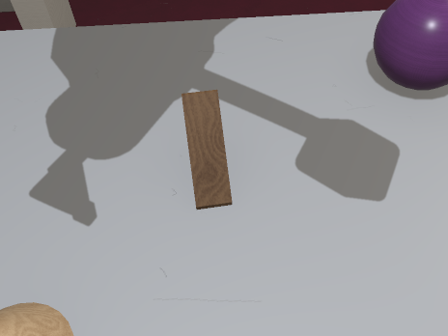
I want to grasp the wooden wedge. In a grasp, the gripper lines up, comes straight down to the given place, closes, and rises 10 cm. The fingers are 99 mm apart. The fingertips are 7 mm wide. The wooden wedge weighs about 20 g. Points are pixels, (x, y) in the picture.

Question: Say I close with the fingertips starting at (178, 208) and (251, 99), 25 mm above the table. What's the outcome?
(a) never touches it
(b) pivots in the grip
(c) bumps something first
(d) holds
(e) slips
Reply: e
